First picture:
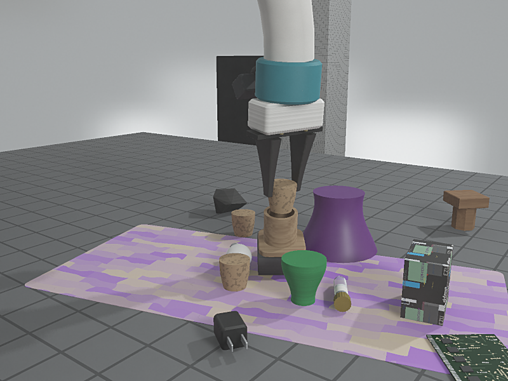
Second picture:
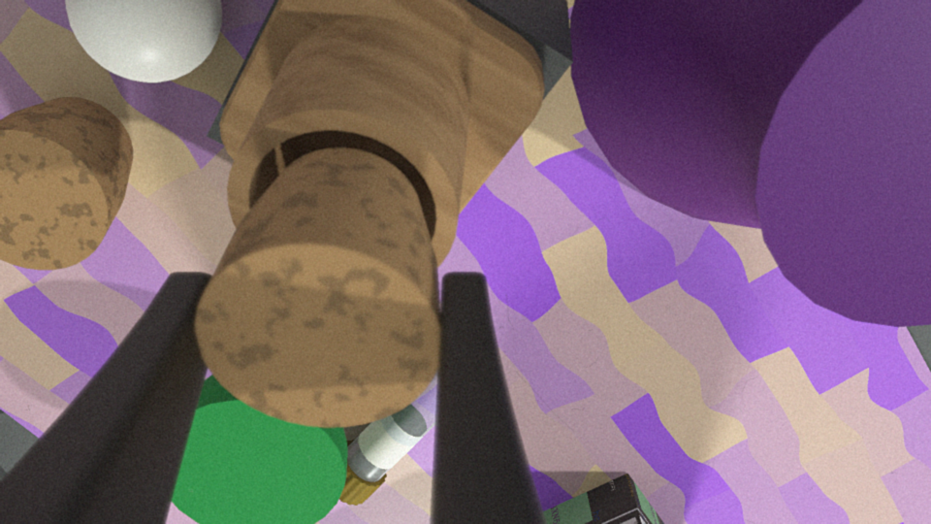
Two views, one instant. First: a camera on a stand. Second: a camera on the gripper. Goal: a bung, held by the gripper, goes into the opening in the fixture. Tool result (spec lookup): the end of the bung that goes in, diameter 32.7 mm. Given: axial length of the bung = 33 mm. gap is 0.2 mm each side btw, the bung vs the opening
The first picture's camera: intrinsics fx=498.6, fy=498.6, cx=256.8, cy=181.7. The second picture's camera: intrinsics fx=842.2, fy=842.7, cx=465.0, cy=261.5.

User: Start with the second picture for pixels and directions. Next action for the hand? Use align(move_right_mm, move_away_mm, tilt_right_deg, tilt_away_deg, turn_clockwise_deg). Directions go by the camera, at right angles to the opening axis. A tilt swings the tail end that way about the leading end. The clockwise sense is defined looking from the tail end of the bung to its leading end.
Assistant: align(-0.6, 1.5, -3, 3, 0)
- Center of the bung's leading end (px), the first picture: [280, 209]
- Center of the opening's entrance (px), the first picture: [280, 211]
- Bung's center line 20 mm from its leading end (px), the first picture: [281, 194]
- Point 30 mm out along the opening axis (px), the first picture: [281, 188]
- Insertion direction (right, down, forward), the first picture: [0.00, 0.92, 0.40]
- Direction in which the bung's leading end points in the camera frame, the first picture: [-0.03, 0.94, 0.34]
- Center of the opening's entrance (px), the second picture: [342, 212]
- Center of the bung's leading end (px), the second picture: [346, 214]
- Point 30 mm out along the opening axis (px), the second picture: [307, 330]
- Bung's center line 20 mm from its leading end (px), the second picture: [331, 285]
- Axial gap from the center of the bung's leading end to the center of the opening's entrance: 2.1 mm
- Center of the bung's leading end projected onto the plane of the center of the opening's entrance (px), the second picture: [348, 207]
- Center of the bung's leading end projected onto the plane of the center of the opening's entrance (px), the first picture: [280, 211]
